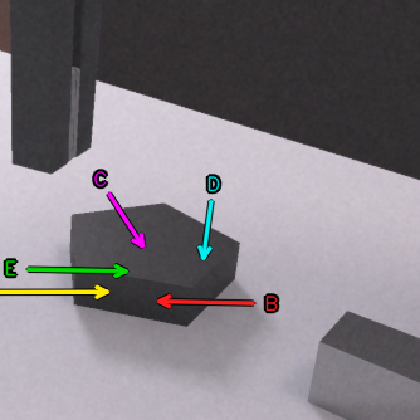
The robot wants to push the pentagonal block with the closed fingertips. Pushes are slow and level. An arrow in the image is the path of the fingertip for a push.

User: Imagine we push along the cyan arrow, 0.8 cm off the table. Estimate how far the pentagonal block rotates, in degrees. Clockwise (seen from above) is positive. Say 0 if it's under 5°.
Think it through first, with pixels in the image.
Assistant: The push goes from (211, 201) to (203, 257).
In the image, it goes mostly down.
The center of mass is at (146, 258).
The push's line passes right of the center of mass.
Pushing down, right of the center of mass, turns it clockwise.
Answer: 27
